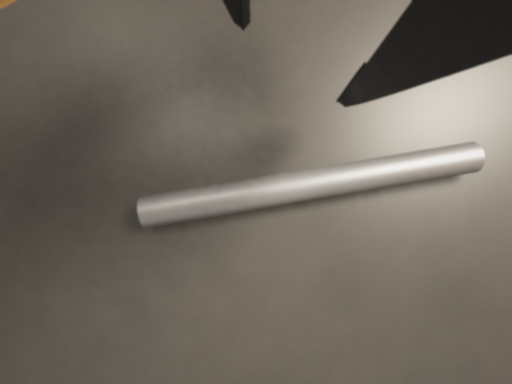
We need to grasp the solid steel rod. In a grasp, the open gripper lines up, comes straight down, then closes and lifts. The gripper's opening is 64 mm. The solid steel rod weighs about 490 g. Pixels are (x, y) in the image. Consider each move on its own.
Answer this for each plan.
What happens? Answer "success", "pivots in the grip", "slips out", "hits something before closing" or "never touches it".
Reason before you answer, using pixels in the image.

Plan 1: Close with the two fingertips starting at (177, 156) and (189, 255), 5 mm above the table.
Way in: clear.
The fingers overlap it by 15 mm from their tips.
Width at the pads: 19 mm
Once gripped, the pads press on it head-on.
Weight: about 490 g
Center of mass: (309, 184), 81 mm horizontally from the middle of where it's gripped
That's more twist than the pads can resist.
Answer: pivots in the grip

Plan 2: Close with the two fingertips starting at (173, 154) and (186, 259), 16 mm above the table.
Way in: clear.
The fingers overlap it by 3 mm from their tips.
They meet a corner or a slope.
That's too steep for friction to hold.
Answer: slips out

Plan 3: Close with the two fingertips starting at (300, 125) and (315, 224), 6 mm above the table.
Way in: clear.
The fingers overlap it by 13 mm from their tips.
Width at the pads: 19 mm
Once gripped, the pads press on it head-on.
Weight: about 490 g
Center of mass: (309, 184), 1 mm horizontally from the middle of where it's gripped
The pads can hold that.
Answer: success

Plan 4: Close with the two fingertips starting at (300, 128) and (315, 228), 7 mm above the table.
Way in: clear.
The fingers overlap it by 12 mm from their tips.
Width at the pads: 19 mm
Once gripped, the pads press on it head-on.
Weight: about 490 g
Center of mass: (309, 184), 1 mm horizontally from the middle of where it's gripped
The pads can hold that.
Answer: success

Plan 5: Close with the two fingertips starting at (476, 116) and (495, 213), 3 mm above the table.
Way in: clear.
Between the pads: nothing. They close 9 mm to the side of it.
Answer: never touches it

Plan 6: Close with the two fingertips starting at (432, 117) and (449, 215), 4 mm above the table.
Way in: clear.
The fingers overlap it by 15 mm from their tips.
Width at the pads: 18 mm
Once gripped, the pads press on it head-on.
Weight: about 490 g
Center of mass: (309, 184), 87 mm horizontally from the middle of where it's gripped
That's more twist than the pads can resist.
Answer: pivots in the grip
